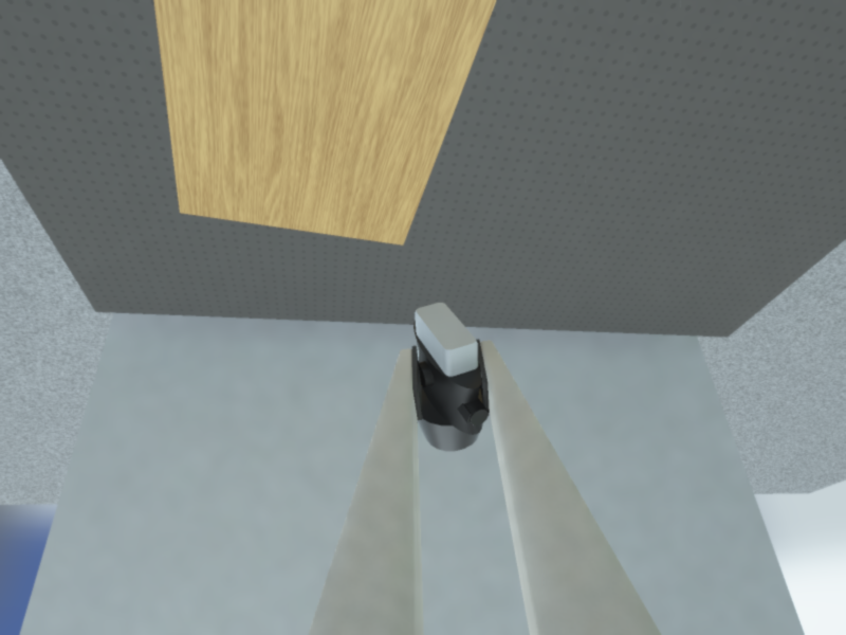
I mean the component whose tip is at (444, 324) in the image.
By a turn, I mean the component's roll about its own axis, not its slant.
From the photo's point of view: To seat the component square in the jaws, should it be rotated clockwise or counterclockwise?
Clockwise

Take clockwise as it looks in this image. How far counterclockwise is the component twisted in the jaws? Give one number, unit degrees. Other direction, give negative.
21
